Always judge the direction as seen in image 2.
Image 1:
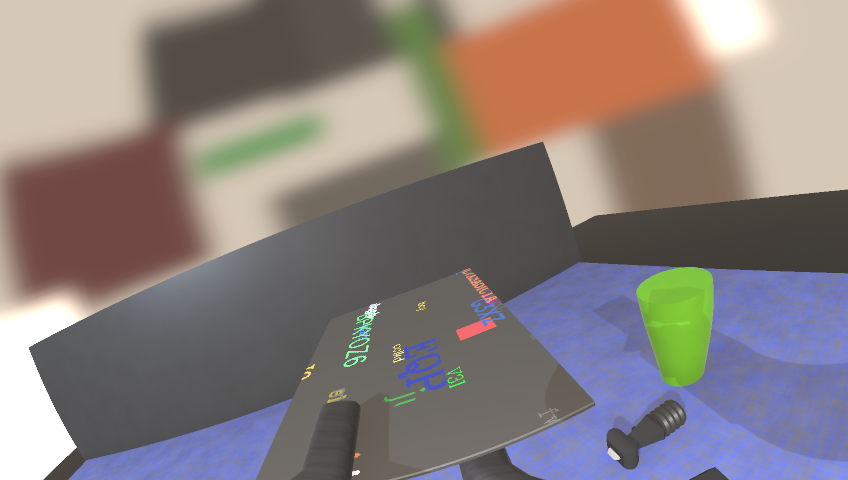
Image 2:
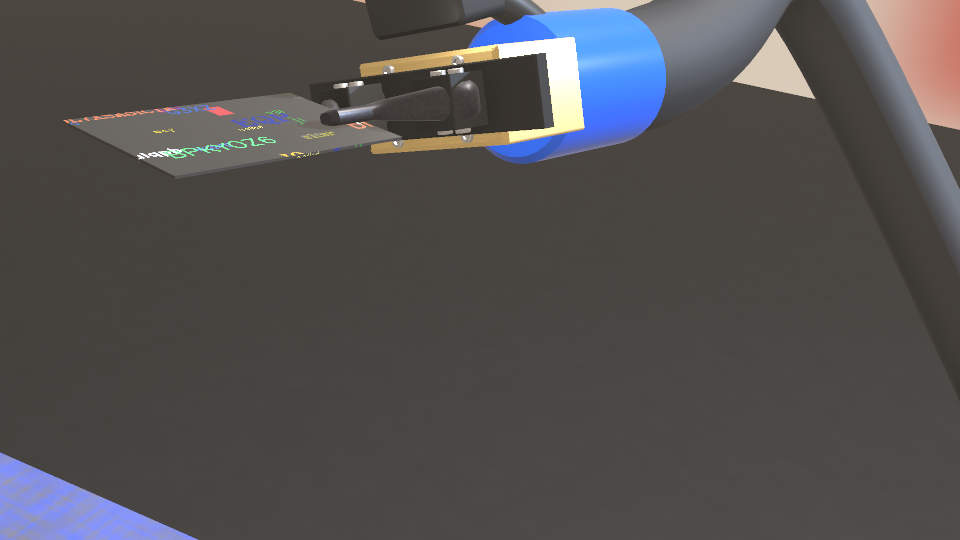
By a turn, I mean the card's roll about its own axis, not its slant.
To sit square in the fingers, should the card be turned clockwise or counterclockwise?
Counterclockwise

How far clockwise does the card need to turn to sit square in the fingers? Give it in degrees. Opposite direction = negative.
-20
